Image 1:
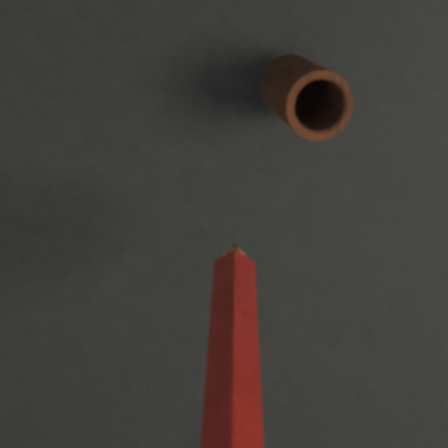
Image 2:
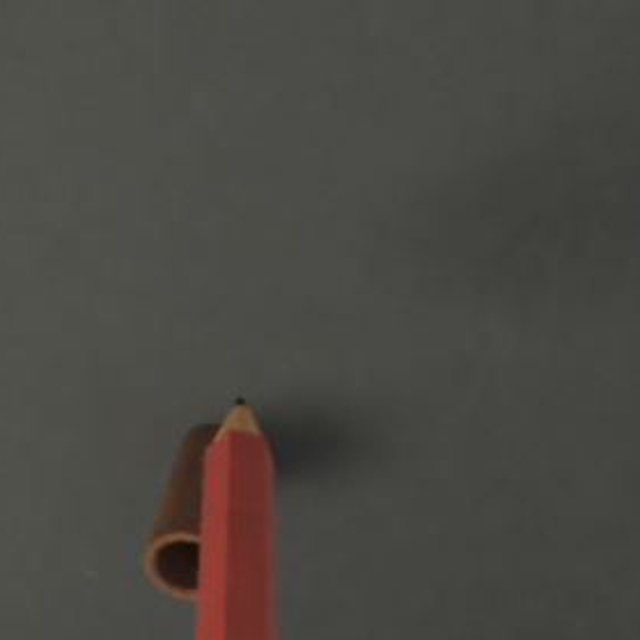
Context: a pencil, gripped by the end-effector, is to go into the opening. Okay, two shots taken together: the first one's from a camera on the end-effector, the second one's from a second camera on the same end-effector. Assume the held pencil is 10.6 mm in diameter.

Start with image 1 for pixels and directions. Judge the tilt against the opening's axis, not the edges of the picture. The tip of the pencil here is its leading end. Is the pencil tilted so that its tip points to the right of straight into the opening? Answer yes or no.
yes

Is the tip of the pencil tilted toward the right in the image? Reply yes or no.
yes

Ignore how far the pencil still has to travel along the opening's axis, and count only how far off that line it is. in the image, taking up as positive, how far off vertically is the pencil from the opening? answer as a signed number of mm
-33.1 mm

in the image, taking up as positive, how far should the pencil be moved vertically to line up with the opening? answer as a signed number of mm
+33.1 mm

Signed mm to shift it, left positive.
-19.7 mm

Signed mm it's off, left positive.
19.7 mm

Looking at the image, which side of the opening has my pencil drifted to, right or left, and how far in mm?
Left, 19.7 mm
